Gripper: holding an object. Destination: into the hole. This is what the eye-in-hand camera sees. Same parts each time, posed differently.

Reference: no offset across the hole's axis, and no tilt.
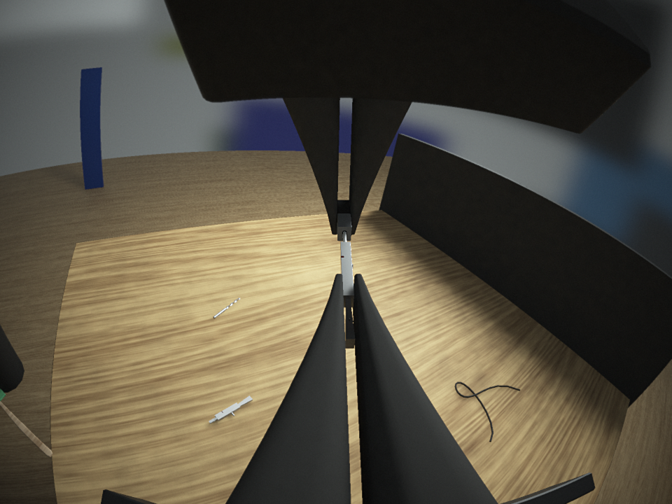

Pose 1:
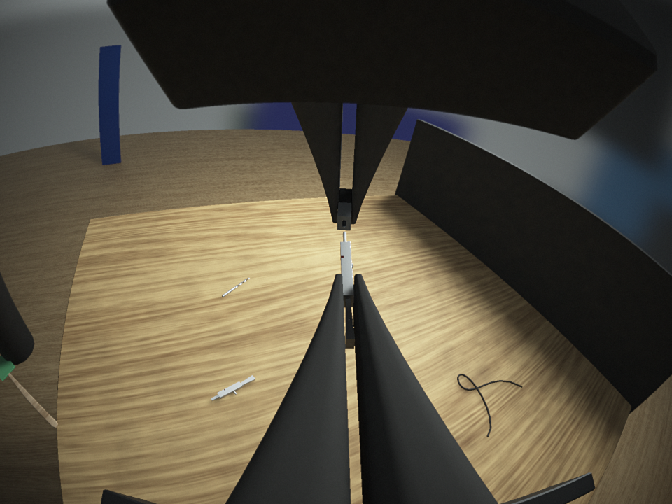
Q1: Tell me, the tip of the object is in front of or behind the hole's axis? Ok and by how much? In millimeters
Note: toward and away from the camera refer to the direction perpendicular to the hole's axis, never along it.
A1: 4.0 mm behind
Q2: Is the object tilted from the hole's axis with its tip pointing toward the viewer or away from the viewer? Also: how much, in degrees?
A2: 3.5° away
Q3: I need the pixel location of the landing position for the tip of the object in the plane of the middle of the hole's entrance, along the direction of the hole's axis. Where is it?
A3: x=344, y=230

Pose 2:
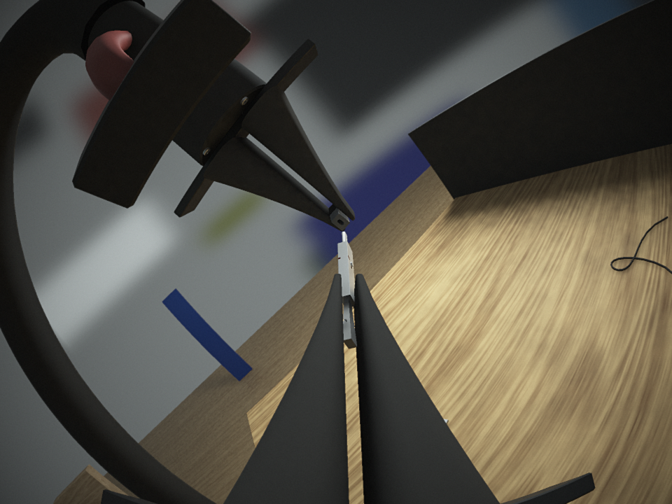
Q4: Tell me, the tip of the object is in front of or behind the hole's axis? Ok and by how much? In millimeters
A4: 3.5 mm in front
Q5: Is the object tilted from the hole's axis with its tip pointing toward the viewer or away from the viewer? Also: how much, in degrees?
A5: 14.1° toward
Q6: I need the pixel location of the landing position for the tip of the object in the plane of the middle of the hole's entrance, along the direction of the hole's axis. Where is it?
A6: x=338, y=216

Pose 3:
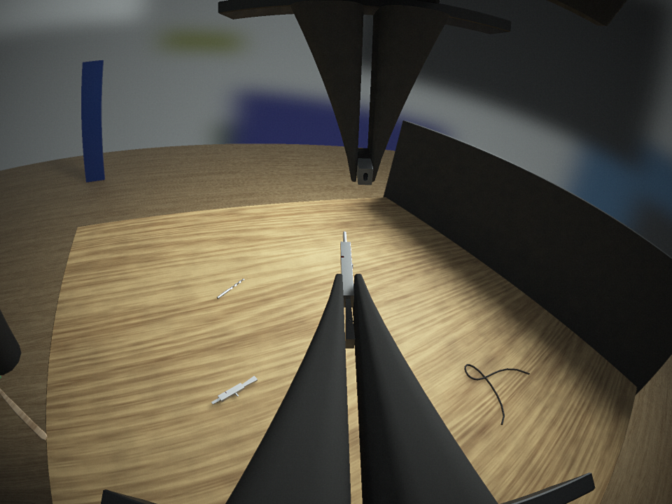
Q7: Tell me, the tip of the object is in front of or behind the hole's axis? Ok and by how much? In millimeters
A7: 23.2 mm behind
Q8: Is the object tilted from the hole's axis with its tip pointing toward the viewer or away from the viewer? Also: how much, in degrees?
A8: 0.9° away
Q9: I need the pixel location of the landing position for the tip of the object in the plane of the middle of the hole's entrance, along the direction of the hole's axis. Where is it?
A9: x=343, y=220

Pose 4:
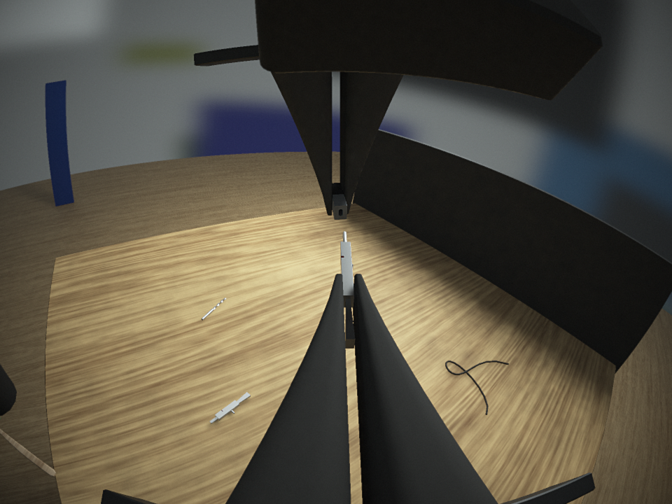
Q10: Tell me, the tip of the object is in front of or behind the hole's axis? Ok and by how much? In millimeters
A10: 2.0 mm behind
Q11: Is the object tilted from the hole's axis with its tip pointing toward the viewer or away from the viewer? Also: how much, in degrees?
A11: 1.6° away
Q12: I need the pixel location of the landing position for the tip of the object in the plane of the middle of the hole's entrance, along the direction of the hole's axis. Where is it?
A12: x=340, y=216

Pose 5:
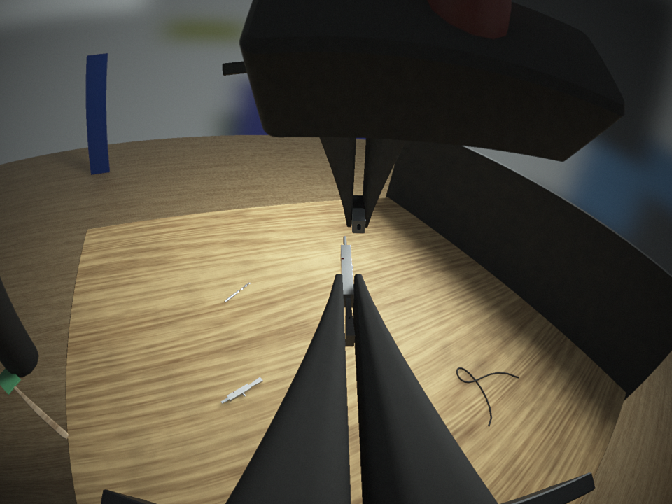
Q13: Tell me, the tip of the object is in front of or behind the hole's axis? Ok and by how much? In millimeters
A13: 4.8 mm in front
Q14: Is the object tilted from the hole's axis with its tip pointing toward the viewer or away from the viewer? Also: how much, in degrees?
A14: 7.0° away
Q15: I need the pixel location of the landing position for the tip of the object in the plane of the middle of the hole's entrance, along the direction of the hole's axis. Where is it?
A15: x=344, y=220

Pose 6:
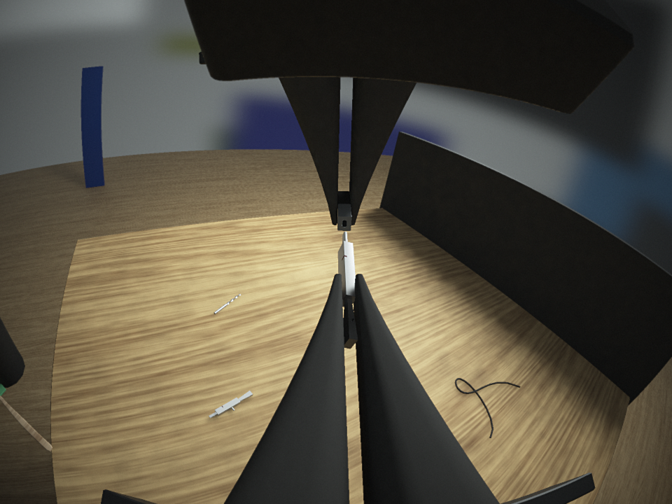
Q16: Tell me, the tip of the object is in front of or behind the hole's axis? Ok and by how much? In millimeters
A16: 2.5 mm behind
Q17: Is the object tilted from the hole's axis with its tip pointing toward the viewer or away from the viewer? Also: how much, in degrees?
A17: 0.1° away
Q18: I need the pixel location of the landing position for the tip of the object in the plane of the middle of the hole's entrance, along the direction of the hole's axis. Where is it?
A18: x=344, y=228

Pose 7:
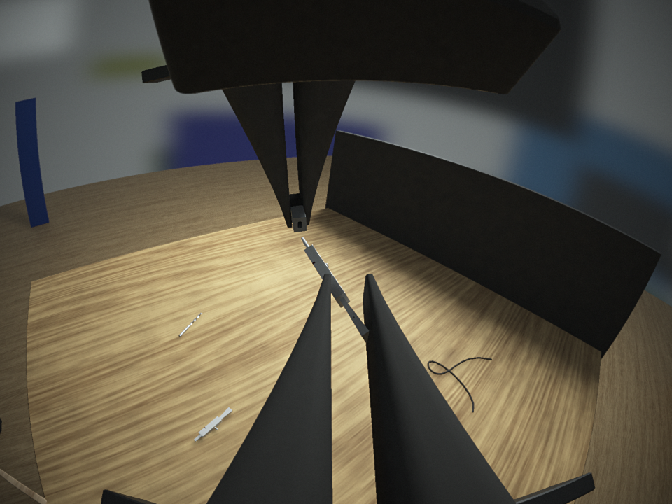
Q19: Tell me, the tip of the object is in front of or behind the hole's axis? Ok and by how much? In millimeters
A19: 1.1 mm behind
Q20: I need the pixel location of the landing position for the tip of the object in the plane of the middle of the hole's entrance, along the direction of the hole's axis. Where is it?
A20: x=300, y=226
